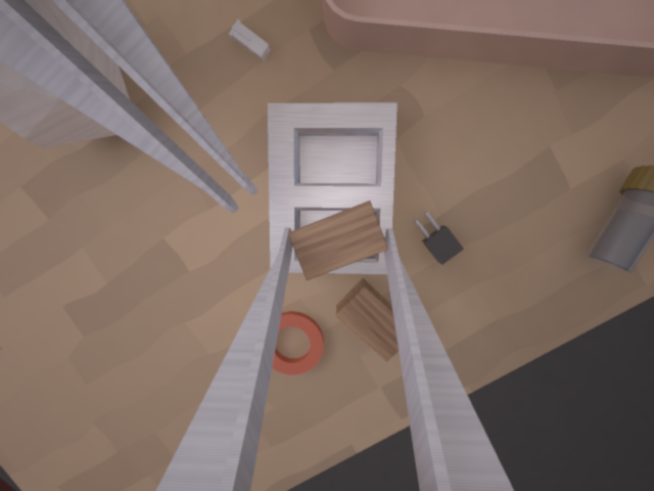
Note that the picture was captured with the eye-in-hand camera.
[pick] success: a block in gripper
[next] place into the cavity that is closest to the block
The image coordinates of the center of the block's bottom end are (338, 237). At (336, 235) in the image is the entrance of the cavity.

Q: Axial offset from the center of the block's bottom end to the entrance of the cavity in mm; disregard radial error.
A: Hard to tell when looking along the axis: about 0 to 18 mm. A side view would help.

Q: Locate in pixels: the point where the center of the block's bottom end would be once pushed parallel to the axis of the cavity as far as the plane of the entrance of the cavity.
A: (338, 235)

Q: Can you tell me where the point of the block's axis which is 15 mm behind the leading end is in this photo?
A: (337, 239)

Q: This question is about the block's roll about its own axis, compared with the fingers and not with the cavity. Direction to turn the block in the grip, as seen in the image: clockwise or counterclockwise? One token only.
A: clockwise

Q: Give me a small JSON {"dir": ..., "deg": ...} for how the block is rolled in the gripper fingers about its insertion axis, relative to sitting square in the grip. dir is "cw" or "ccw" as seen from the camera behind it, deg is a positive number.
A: {"dir": "ccw", "deg": 22.0}

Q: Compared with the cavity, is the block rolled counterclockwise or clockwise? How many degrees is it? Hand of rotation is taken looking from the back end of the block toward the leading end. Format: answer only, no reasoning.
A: 22.1° counterclockwise

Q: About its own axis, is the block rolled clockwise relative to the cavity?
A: no

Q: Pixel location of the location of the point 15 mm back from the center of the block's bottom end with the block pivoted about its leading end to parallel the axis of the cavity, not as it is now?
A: (337, 241)

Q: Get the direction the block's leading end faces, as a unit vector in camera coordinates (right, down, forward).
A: [0.04, -0.11, 0.99]
